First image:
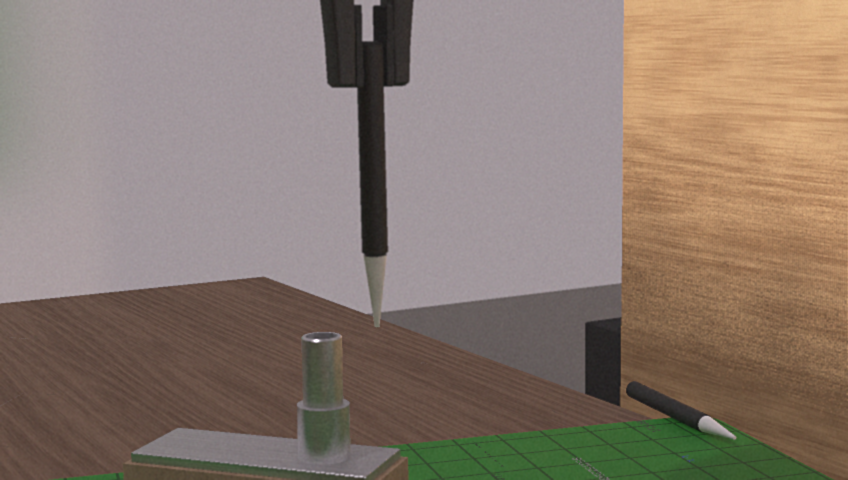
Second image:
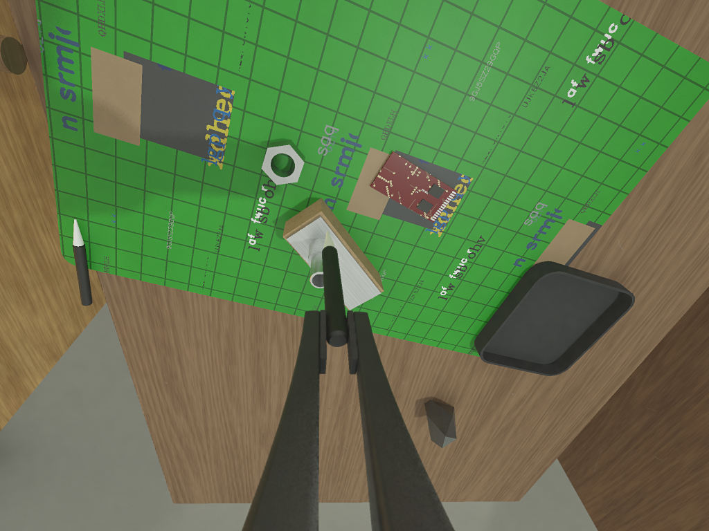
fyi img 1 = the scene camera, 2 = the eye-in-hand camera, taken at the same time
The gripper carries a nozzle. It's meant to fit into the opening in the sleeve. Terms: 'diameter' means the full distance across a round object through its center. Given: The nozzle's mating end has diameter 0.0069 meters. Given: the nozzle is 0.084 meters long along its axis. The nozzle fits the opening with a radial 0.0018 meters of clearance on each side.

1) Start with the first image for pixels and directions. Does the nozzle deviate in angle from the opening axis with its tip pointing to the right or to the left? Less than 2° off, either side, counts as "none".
none
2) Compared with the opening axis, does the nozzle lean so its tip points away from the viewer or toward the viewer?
Away
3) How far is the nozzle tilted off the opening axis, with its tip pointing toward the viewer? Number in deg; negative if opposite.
-2
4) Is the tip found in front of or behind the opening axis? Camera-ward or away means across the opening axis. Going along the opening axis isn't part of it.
In front
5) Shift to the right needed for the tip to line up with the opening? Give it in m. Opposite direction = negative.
-0.0172
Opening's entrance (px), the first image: (321, 335)
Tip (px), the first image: (377, 326)
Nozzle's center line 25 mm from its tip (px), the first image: (374, 243)
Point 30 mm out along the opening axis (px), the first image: (319, 244)
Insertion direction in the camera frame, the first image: [0.01, 0.99, 0.14]
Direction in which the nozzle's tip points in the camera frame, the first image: [0.02, 0.98, 0.17]
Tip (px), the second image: (327, 232)
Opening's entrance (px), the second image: (320, 280)
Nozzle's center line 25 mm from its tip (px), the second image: (329, 255)
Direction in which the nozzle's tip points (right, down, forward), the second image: [-0.08, -0.53, 0.84]
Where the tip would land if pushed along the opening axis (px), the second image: (327, 223)
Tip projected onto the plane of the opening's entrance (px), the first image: (377, 361)
